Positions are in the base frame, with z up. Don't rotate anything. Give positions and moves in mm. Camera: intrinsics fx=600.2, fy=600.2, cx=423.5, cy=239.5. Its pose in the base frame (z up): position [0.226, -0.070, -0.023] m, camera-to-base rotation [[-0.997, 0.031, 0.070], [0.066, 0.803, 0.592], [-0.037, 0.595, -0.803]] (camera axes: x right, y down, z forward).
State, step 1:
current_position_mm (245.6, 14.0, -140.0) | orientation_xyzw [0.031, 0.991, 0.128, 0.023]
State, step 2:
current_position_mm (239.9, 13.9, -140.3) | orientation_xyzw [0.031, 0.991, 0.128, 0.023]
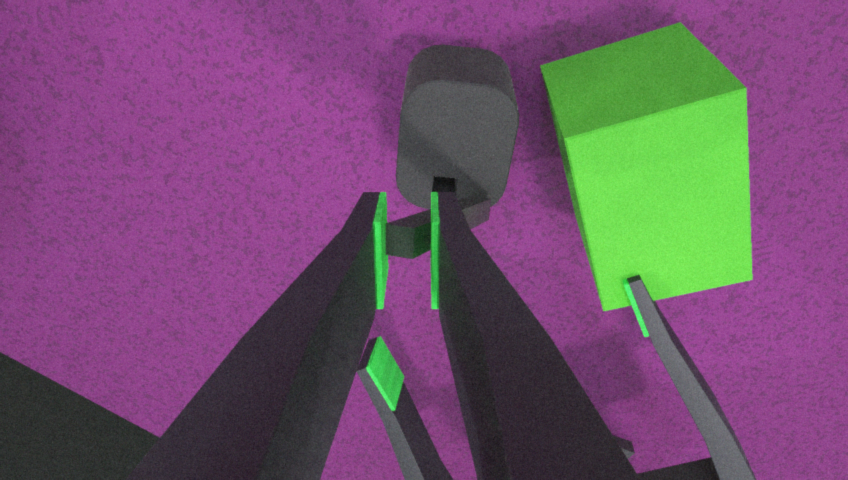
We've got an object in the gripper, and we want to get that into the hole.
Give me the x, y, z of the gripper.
(239.9, 13.9, -140.3)
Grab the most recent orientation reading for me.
[0.031, 0.991, 0.128, 0.023]
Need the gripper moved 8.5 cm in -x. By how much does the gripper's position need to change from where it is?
(-85.0, 0.0, 0.0)
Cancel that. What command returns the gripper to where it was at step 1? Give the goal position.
(245.6, 14.0, -140.0)
